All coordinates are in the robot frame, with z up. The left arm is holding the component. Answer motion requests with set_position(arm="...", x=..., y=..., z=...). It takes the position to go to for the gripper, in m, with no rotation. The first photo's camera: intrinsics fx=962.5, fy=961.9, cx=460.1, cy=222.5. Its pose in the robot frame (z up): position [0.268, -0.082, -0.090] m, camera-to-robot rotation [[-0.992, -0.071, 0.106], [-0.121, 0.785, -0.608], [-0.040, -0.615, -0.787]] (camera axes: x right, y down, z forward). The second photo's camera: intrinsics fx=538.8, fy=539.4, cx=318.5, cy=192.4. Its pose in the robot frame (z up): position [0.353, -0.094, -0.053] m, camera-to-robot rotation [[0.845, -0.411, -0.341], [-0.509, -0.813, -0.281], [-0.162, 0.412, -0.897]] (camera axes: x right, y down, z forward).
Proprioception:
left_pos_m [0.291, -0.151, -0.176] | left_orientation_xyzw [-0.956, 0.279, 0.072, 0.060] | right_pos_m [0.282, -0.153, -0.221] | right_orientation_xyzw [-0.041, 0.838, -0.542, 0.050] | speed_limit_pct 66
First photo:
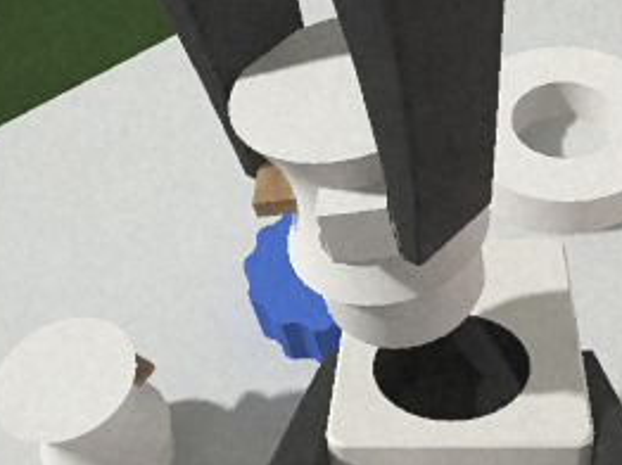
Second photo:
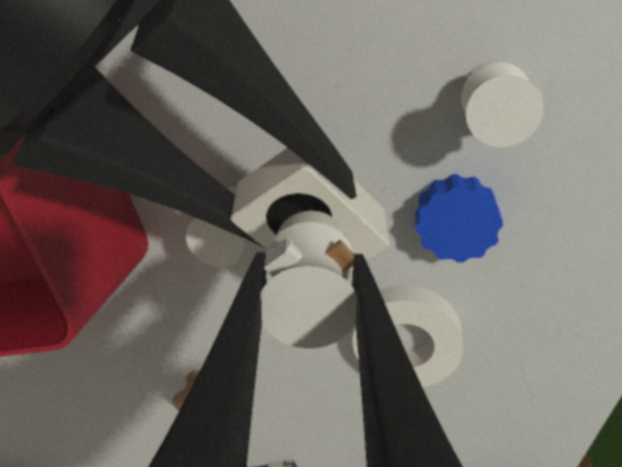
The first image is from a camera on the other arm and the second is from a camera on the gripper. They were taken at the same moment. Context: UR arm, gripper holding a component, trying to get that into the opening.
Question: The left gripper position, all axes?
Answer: [0.291, -0.151, -0.176]
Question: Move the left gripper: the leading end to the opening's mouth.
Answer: set_position(arm="left", x=0.285, y=-0.148, z=-0.190)
